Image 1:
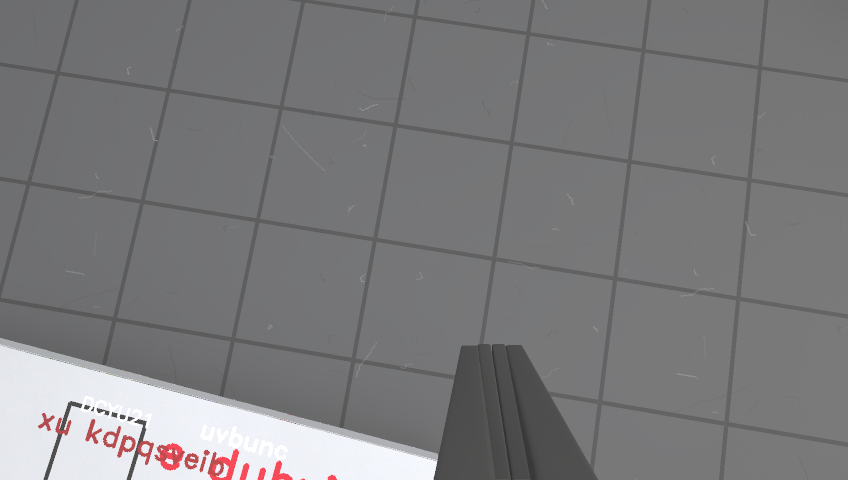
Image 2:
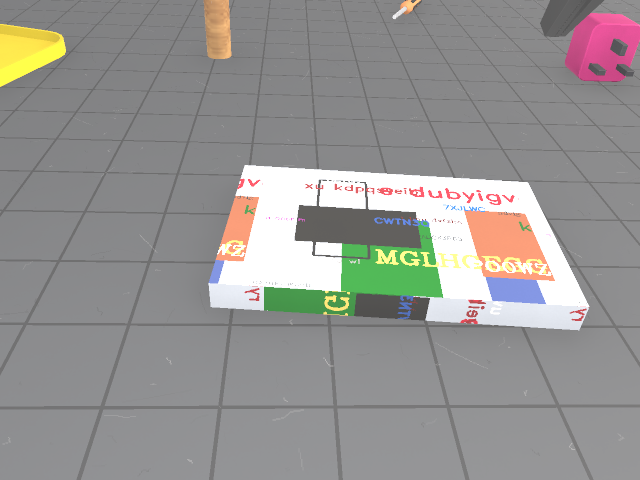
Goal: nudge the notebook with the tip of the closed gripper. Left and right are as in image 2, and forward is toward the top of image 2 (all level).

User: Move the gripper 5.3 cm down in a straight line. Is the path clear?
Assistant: Yes
